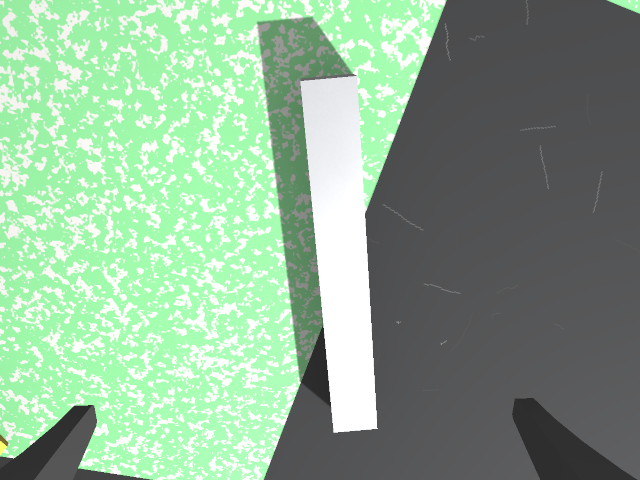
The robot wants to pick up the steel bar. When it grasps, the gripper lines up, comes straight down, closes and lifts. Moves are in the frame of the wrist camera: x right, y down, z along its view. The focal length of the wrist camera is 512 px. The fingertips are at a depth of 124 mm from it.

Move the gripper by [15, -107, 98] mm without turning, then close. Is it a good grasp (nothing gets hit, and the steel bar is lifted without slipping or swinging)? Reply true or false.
false

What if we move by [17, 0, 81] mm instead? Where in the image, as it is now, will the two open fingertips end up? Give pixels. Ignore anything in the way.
[227, 344] and [479, 340]

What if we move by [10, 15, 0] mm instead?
[138, 476] and [555, 468]

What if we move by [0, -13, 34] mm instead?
[144, 333] and [472, 329]

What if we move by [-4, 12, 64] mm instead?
[161, 386] and [437, 382]

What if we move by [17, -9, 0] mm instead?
[165, 377] and [581, 371]
